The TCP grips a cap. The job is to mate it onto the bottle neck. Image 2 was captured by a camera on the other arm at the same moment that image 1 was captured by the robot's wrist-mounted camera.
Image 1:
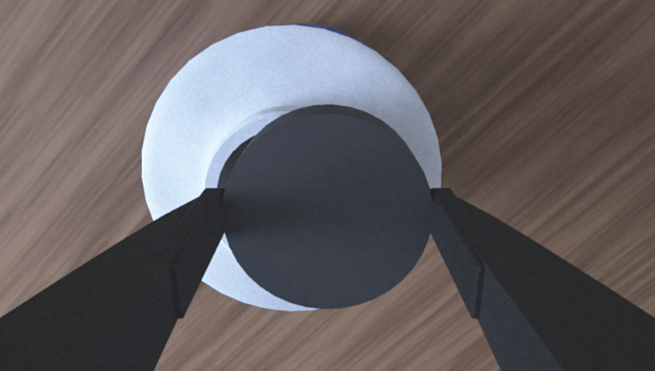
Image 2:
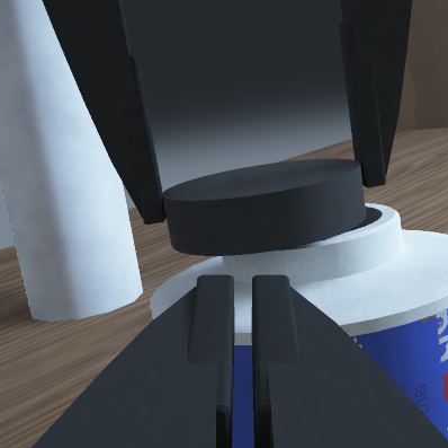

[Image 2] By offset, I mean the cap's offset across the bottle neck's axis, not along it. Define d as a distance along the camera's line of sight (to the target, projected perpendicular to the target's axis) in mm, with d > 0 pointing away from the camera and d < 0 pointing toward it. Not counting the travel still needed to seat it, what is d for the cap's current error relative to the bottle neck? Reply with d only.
-1
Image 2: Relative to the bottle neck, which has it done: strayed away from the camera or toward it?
toward
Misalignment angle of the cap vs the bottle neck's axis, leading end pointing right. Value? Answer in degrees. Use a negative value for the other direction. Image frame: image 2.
0
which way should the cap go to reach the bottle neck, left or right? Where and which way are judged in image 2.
right
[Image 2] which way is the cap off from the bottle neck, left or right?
left
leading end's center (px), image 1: (327, 198)
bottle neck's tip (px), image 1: (288, 198)
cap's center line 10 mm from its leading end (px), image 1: (327, 212)
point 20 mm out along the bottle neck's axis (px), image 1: (281, 227)
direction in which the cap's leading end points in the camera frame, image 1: [0.00, -0.32, 0.95]
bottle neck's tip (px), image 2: (308, 222)
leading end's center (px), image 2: (268, 229)
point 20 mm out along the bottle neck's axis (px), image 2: (297, 149)
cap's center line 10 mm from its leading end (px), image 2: (262, 192)
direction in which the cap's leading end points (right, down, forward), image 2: [0.15, 0.96, 0.25]
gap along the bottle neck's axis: 0 mm
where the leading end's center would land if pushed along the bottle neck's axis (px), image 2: (268, 229)
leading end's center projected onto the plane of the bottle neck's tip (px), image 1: (327, 198)
